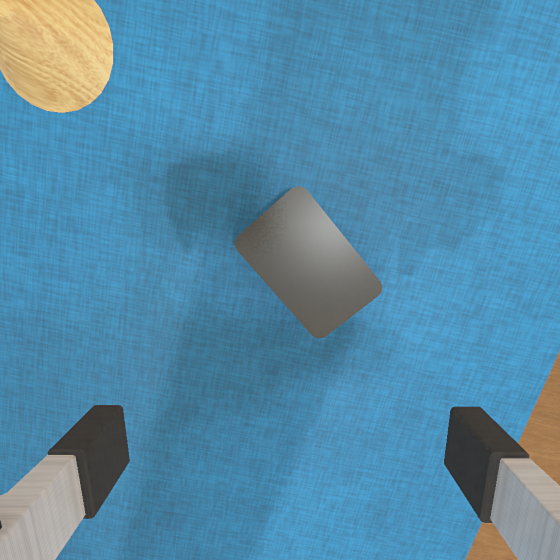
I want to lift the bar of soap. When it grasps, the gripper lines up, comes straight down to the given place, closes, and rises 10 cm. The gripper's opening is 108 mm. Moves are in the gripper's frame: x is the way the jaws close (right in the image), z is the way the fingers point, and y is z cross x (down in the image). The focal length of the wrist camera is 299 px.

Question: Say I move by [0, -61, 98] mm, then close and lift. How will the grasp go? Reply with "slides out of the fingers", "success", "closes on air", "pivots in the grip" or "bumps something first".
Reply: success

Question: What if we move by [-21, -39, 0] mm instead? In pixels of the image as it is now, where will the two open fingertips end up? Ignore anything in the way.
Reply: [48, 327] and [391, 327]

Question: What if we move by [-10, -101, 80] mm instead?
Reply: [163, 162] and [367, 160]

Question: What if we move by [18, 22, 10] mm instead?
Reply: [192, 465] and [473, 467]

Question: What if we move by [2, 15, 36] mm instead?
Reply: [173, 406] and [404, 407]

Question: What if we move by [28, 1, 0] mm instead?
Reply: [208, 436] and [529, 438]

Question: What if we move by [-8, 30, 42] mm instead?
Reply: [161, 425] and [378, 426]

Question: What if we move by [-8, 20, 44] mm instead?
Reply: [161, 406] and [378, 407]
